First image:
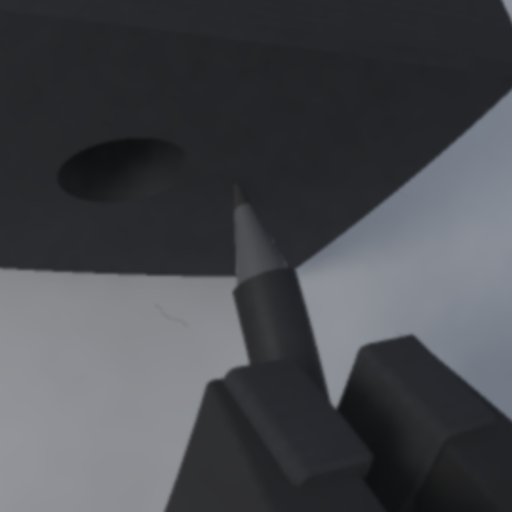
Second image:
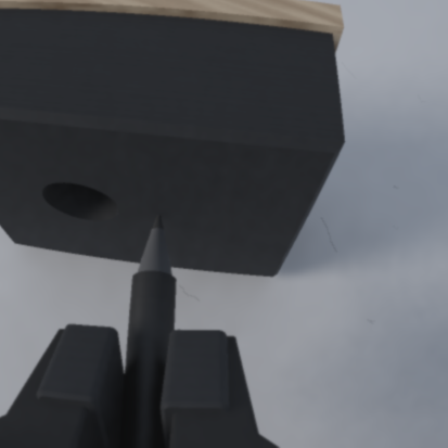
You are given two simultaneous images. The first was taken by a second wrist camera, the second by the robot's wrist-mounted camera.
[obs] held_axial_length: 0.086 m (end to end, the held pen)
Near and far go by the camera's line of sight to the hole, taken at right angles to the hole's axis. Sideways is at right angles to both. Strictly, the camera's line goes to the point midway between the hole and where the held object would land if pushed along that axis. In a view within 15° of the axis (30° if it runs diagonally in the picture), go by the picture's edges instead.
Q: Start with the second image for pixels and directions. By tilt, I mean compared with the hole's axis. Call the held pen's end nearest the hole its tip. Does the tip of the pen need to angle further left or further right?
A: Further right

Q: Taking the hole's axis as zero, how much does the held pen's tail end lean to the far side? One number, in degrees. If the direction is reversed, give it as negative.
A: -5
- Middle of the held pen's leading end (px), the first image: (236, 185)
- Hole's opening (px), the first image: (123, 172)
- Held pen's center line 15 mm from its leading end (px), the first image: (270, 305)
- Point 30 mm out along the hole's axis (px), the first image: (145, 451)
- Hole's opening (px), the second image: (80, 202)
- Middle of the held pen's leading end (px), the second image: (158, 215)
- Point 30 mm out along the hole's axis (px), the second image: (43, 363)
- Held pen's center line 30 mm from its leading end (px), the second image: (148, 381)
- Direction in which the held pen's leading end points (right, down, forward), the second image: [0.00, -0.77, 0.64]
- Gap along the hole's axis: 0.2 mm
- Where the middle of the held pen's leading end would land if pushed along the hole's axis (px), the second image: (159, 214)
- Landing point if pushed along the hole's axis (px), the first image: (235, 183)
